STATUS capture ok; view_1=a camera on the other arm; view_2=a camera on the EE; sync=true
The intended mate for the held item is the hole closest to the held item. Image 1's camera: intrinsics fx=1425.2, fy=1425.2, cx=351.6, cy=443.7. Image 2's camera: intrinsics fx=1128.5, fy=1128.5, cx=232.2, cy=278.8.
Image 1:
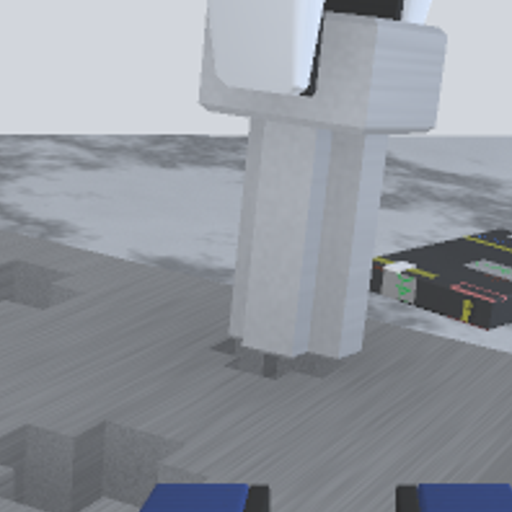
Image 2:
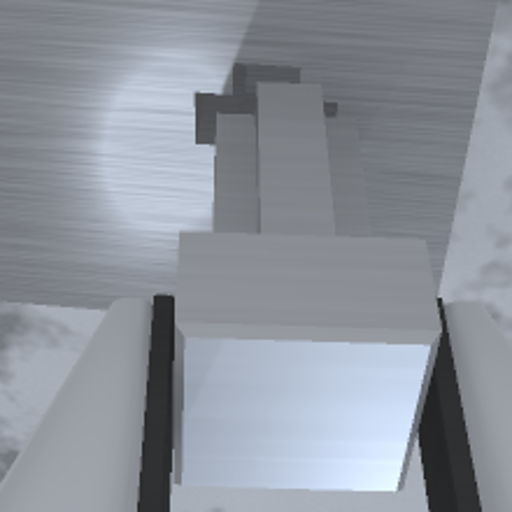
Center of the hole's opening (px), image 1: (278, 356)
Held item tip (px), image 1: (294, 346)
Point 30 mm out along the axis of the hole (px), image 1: (298, 150)
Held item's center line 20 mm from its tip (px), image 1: (310, 209)
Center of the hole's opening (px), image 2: (264, 123)
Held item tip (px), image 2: (283, 138)
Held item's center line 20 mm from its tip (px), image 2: (289, 241)
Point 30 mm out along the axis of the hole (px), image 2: (240, 289)
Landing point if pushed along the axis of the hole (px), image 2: (284, 133)
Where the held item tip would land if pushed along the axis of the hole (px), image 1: (293, 353)

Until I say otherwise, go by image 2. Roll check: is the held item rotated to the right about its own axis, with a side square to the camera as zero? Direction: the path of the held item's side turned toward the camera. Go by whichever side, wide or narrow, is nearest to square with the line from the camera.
Yes

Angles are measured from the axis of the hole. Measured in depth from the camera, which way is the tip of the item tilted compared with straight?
Away from the camera

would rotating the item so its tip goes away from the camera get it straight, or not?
no

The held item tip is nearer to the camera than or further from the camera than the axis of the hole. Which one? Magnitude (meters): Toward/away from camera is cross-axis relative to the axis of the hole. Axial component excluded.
0.0011 m further

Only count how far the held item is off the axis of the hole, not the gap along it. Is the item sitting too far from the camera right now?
Yes

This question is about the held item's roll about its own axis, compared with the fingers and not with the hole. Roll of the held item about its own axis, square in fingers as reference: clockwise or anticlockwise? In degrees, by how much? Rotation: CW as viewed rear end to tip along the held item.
1.8 degrees clockwise

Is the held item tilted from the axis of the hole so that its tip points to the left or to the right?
Left

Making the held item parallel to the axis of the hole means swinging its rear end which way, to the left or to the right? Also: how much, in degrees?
5.9 degrees left
